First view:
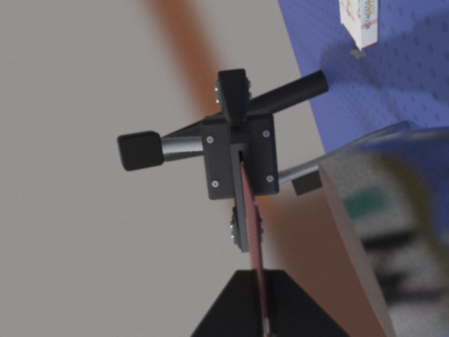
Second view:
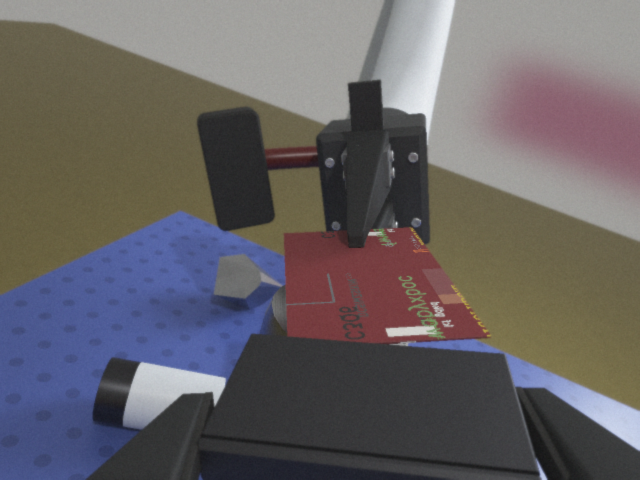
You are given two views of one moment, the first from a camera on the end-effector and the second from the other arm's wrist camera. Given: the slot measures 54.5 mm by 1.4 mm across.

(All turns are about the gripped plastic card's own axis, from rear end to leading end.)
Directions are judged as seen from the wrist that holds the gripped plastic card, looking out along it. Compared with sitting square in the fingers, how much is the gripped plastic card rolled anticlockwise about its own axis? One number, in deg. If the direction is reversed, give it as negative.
5.2
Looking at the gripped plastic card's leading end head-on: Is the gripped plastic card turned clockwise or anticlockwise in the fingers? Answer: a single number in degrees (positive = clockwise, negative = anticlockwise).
5.2
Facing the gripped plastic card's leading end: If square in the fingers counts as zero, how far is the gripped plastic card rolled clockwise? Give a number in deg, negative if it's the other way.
5.2
